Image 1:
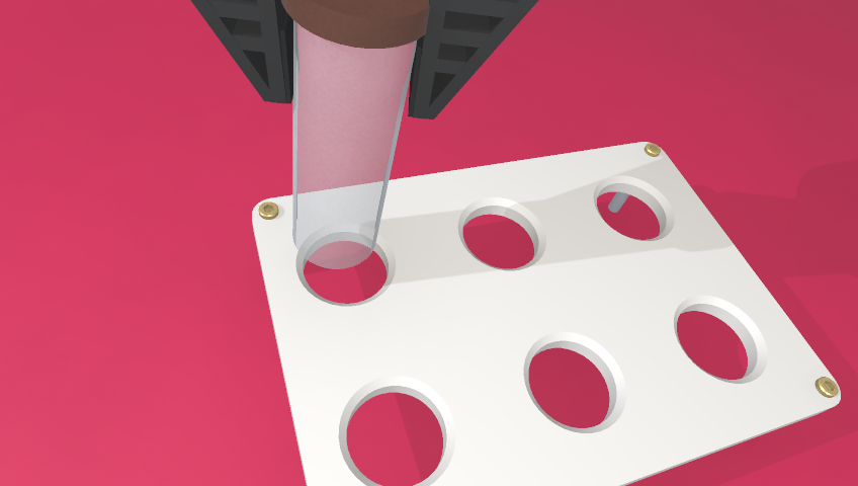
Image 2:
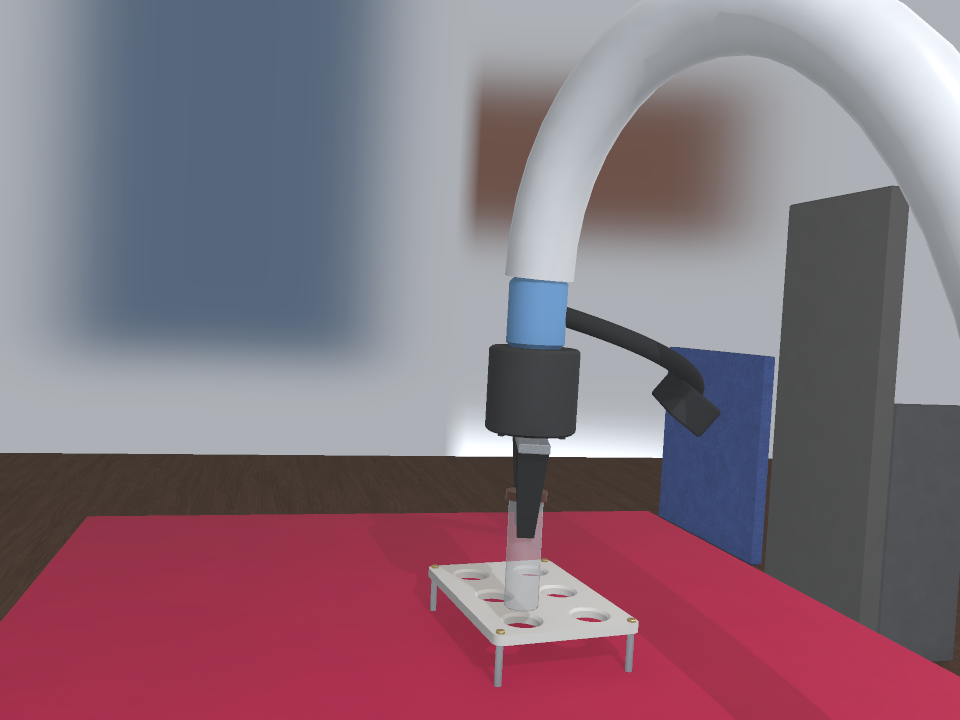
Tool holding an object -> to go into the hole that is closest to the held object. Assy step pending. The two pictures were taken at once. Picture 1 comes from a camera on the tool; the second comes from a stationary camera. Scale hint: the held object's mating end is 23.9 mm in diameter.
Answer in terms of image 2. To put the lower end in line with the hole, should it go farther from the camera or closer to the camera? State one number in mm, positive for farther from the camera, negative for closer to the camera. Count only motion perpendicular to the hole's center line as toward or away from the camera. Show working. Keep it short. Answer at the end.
Image 2: lower end at (521, 606), hole at (522, 620)
Image 1: lower end at (335, 236), hole at (346, 262)
Let g be the gap along the axis, d the offset away from image 2's camera, and s the offset to the right in image 2
s ≈ -1.2 mm
In image 2 it looks 9.0 mm out along the axis: 0.94 g + 0.34 d = 9.0
In image 1 it looks -3.9 mm across the axis (right is positive): 0.99 d - 0.1 s = -3.9
Solving: g = 11.0 mm, d = -4.1 mm
So: 4.1
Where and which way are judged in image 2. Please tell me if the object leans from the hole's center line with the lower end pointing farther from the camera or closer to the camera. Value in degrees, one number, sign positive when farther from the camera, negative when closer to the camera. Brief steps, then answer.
If it were straight, the object would be seen about 71° from end-on
It's seen about 73° from end-on
Its upper end leans 73 - 71 = 2° farther from the camera, so its lower end points closer to the camera
So: -2
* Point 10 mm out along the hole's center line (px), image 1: (348, 243)
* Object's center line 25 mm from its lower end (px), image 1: (341, 178)
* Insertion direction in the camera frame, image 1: [-0.15, 0.58, 0.80]
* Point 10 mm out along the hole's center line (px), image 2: (522, 606)
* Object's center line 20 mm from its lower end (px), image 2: (522, 577)
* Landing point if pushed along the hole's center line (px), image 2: (520, 622)
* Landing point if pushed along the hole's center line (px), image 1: (334, 257)
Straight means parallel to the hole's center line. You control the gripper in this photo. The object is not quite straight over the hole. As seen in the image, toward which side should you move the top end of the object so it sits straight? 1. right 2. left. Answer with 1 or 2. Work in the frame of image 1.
2
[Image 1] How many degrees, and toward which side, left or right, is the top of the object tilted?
2 degrees, right
